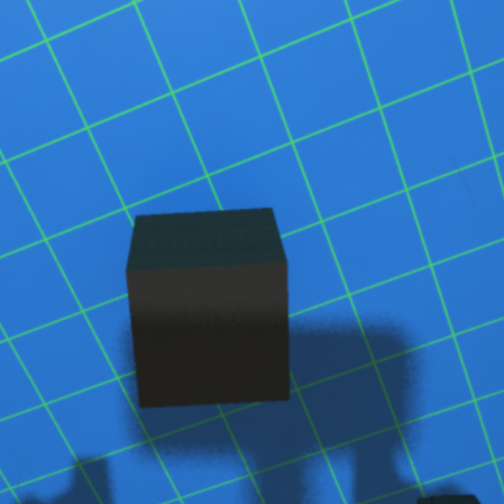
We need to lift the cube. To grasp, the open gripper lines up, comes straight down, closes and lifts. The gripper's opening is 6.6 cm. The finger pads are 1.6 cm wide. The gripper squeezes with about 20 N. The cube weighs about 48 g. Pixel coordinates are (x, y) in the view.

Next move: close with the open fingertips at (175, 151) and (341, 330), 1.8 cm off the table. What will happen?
A finger catches its edge, and pushes it aside.
